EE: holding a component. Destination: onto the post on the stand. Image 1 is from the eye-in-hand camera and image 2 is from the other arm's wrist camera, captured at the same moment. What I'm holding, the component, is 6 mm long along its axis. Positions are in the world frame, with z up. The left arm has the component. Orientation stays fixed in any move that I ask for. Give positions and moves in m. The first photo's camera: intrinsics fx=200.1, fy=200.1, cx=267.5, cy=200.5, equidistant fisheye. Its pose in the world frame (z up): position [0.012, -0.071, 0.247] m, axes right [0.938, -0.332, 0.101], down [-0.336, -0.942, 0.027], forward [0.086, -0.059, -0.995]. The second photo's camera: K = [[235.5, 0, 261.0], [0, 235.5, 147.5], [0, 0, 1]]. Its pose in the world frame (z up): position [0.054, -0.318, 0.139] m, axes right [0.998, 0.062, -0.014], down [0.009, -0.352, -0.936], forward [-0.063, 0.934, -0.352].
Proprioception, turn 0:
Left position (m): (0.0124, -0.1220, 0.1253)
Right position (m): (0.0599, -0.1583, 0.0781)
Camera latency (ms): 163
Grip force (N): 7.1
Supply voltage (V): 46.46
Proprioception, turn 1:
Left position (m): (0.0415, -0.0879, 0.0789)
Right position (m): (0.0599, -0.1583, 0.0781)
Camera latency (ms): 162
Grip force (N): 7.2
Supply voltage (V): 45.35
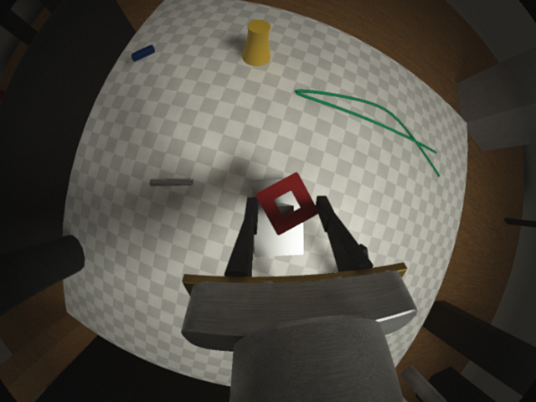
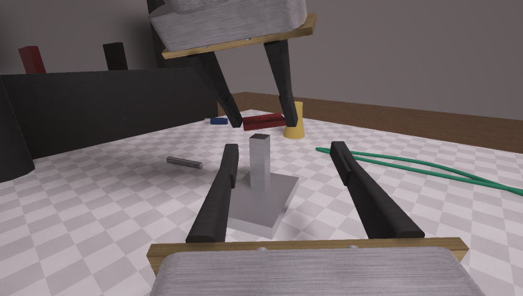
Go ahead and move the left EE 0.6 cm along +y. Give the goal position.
(0.0415, -0.0819, 0.0789)
